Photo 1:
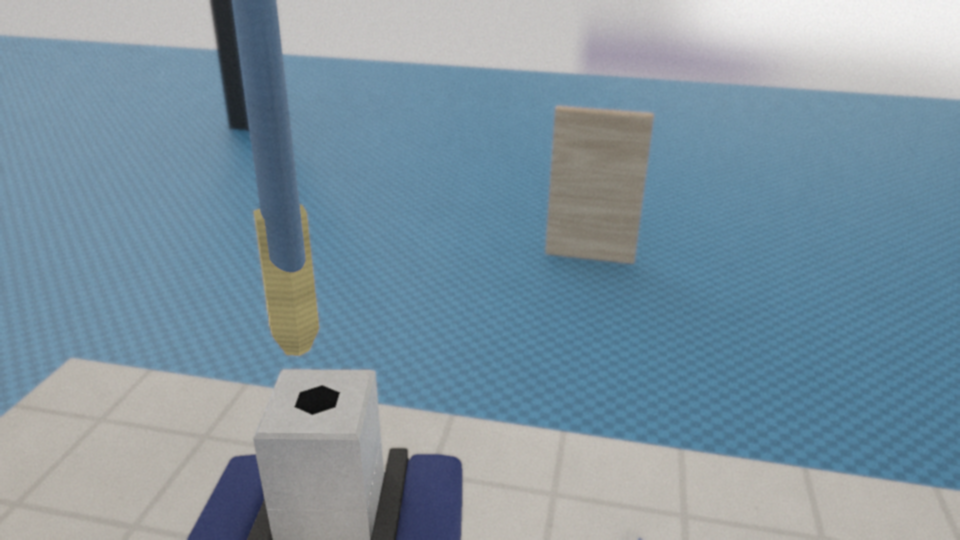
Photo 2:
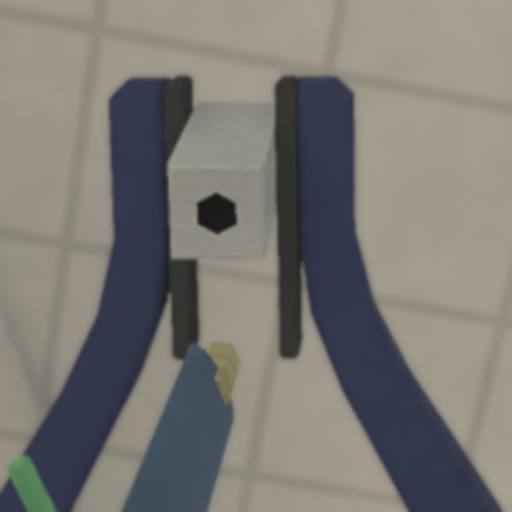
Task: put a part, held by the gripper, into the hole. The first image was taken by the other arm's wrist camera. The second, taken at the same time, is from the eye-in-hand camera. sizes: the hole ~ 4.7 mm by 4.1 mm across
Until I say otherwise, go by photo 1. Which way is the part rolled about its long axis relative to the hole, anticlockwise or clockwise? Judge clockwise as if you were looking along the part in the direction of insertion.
Anticlockwise
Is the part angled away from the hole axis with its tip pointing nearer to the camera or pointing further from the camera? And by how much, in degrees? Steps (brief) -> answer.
Tip at (297, 349)
20 mm back along its center line: (264, 89)
If it were straight, that would be at (259, 95)
The difference has a component of 7.4 px further from the camera
At about 4.01 px/mm, that's 7.4 / 4.01 = 1.8 mm
Its rear end leans asin(1.8 / 20) = 5° that way, so its tip points nearer to the camera
=> 5 degrees nearer
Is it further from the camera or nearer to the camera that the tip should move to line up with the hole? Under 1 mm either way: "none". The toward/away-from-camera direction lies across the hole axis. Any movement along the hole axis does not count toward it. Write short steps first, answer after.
Photo 1: tip at (297, 349), hole at (317, 399)
Photo 2: tip at (222, 352), hole at (216, 213)
Let g be the gap along the axis, d the offset away from photo 1's camera, and s the offset to the right in photo 1
s ≈ -1.1 mm
In photo 1 it looks 4.0 mm out along the axis: 0.79 g + 0.61 d + 0.01 s = 4.0
In photo 2 it looks 12.4 mm out along the axis: 0.37 g - 0.75 d - 0.55 s = 12.4
Solving: g = 12.5 mm, d = -9.6 mm
=> Further
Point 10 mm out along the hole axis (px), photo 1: (305, 312)
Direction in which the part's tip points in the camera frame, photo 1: [0.01, 0.92, 0.40]
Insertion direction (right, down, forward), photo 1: [0.00, 0.87, 0.48]
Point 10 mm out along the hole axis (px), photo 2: (204, 249)
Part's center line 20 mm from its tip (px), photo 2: (192, 439)
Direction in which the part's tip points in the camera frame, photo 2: [0.01, -0.21, 0.98]
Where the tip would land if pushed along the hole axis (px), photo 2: (236, 299)
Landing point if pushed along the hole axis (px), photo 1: (315, 470)
